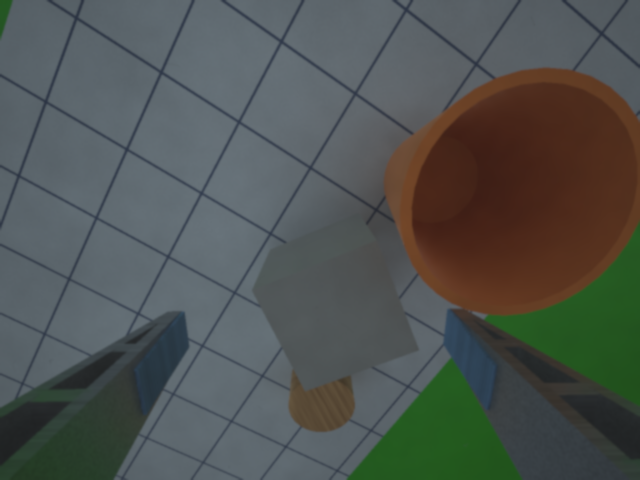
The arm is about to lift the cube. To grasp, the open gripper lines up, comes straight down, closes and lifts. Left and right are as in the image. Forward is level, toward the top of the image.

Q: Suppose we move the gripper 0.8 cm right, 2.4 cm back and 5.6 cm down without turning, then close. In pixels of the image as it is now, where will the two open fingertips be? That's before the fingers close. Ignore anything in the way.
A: [251, 310] and [413, 309]

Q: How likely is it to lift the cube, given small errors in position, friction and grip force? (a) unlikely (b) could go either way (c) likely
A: c

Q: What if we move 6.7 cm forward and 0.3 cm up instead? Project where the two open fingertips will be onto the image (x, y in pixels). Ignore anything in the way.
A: [153, 107] and [477, 106]

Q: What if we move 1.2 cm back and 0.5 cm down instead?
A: [197, 351] and [436, 348]

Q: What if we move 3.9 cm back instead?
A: [200, 425] and [432, 422]

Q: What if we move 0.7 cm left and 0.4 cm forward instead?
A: [163, 319] and [424, 316]

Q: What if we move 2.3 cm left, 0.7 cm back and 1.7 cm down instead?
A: [147, 320] and [366, 318]

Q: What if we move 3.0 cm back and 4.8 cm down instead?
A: [232, 328] and [400, 326]

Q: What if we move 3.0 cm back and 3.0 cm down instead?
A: [222, 351] and [411, 349]

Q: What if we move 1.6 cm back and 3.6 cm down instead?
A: [223, 315] and [409, 313]
